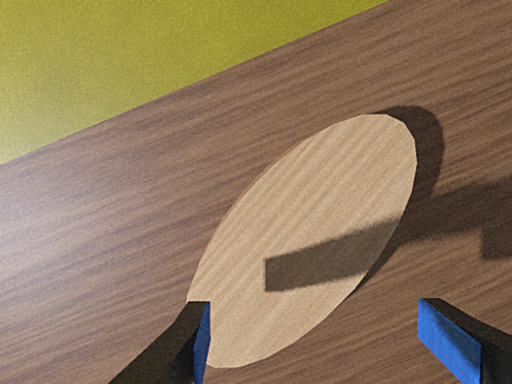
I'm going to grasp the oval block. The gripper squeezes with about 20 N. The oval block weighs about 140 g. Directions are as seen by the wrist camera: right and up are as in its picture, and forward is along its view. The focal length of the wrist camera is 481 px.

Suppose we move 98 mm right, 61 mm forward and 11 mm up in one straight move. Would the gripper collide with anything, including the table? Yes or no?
Yes

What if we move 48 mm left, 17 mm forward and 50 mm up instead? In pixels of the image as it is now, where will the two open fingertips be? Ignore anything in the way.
[88, 174] and [277, 172]
